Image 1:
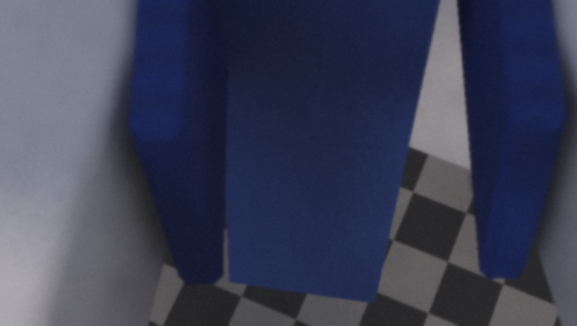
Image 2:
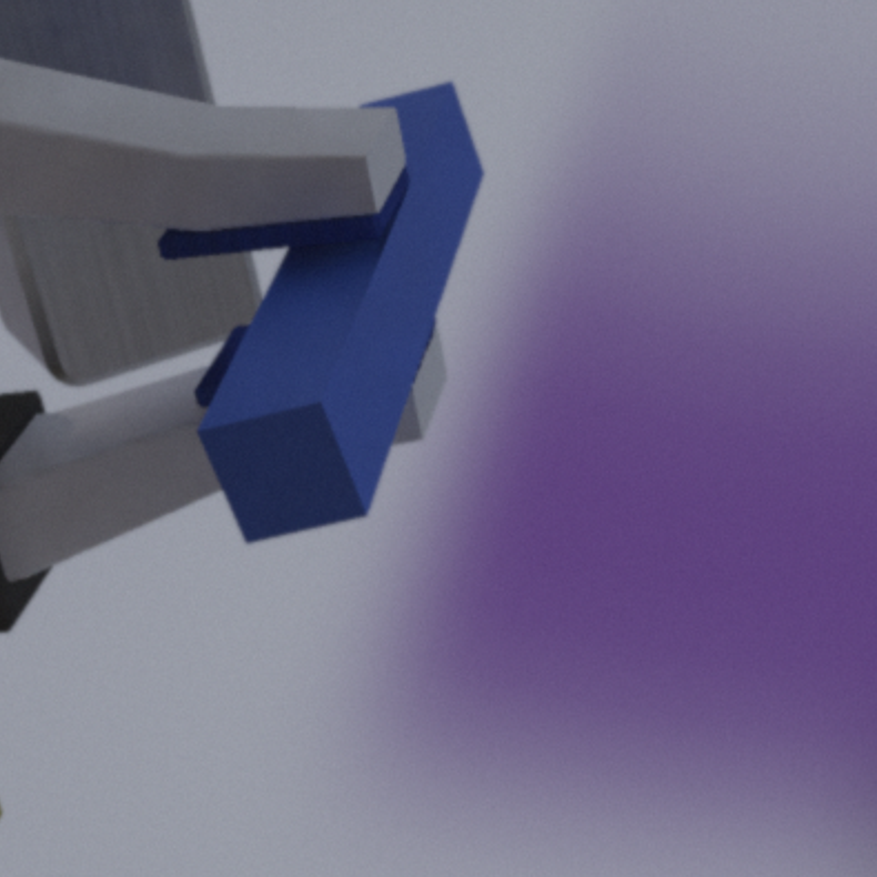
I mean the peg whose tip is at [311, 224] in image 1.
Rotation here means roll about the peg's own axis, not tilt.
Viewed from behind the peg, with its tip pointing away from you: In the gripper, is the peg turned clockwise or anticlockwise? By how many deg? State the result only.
clockwise, 8°
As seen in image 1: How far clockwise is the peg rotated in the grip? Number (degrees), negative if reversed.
8
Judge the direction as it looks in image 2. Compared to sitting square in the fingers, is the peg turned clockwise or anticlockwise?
anticlockwise
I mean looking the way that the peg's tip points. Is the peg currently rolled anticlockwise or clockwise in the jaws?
clockwise
